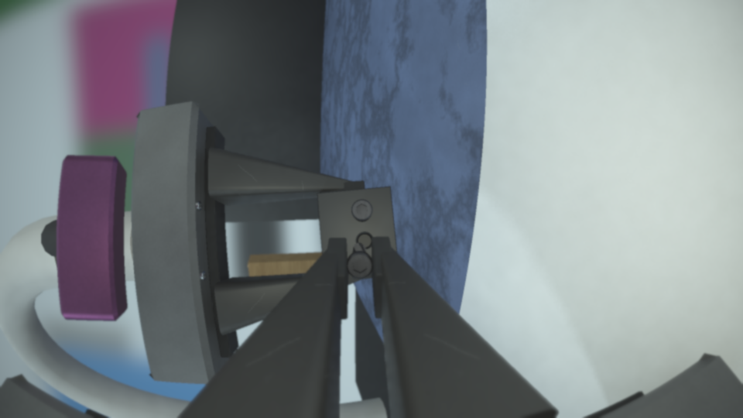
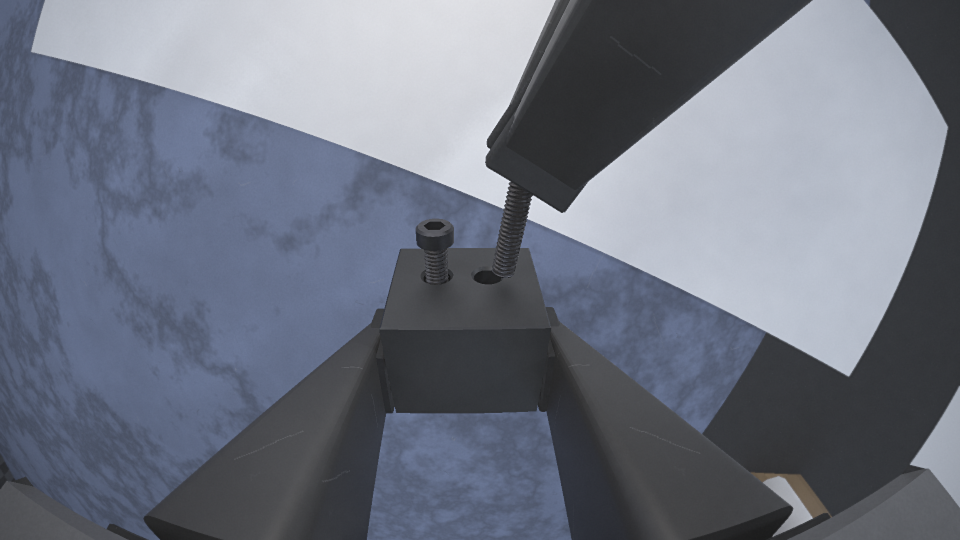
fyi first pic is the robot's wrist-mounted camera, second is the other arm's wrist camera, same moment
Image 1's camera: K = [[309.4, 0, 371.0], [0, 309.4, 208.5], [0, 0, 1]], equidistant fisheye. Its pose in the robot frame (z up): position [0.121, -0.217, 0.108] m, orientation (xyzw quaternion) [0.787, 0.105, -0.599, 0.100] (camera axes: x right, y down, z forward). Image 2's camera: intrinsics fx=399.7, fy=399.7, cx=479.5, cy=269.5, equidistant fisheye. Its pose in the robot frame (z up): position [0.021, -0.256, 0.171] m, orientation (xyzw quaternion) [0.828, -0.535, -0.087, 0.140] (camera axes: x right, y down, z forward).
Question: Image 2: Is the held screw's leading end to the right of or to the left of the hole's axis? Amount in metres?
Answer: right, 0.004 m

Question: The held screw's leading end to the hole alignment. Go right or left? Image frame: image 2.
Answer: left

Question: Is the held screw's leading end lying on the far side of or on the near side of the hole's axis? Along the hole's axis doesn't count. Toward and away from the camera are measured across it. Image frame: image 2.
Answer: near side

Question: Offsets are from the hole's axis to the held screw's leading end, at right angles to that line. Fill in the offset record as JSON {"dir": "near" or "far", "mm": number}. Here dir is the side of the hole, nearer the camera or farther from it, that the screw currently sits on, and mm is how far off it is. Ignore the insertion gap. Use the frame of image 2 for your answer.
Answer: {"dir": "near", "mm": 3}

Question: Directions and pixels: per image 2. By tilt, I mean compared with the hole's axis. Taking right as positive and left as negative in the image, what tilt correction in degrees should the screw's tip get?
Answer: 8°

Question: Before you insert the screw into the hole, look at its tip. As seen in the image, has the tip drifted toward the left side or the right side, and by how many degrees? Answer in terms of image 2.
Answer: The left side, 8 degrees
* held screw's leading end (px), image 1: (359, 248)
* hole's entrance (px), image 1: (364, 240)
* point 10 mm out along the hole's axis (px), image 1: (364, 240)
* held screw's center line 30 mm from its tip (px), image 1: (359, 261)
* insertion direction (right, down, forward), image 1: [-0.02, 0.11, 0.99]
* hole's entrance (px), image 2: (487, 275)
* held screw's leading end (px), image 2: (502, 272)
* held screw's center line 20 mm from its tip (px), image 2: (518, 198)
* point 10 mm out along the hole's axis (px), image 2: (488, 241)
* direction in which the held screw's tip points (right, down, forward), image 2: [-0.16, 0.84, 0.52]
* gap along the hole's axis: 0.003 m
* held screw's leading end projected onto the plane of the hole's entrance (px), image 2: (502, 281)
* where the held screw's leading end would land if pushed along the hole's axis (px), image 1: (359, 248)
